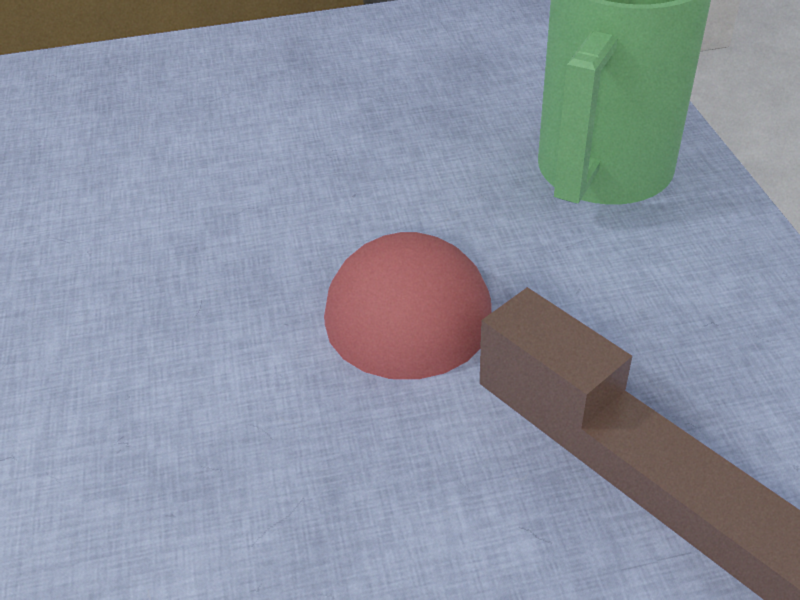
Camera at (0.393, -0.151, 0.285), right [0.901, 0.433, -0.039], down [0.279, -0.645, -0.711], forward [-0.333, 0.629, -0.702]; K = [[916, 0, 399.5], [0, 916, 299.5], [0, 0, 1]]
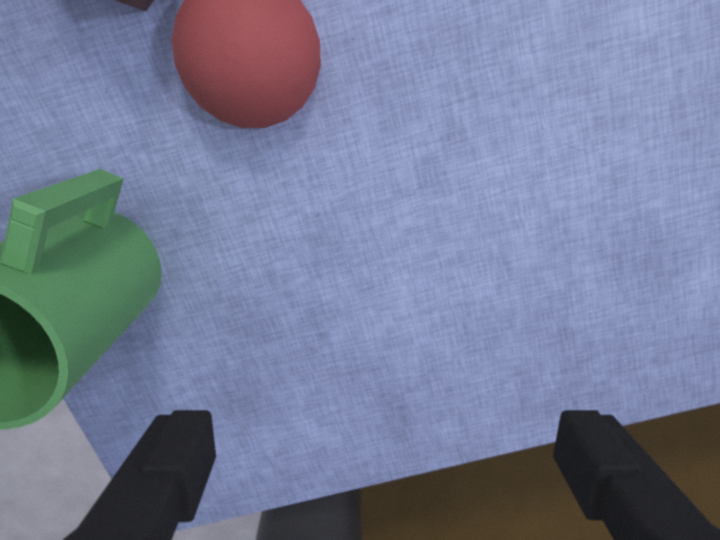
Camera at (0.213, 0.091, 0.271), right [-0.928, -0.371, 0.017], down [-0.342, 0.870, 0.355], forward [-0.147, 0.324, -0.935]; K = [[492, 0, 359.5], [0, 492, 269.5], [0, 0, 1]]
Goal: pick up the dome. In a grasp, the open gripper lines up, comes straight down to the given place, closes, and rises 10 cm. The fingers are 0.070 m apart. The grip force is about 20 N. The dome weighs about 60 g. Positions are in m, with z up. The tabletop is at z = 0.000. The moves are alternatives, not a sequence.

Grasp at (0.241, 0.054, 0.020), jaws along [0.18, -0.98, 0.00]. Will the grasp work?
No.

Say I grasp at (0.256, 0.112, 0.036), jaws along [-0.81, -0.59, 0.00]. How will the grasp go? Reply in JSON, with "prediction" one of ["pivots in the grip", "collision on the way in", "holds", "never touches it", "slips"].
{"prediction": "never touches it"}
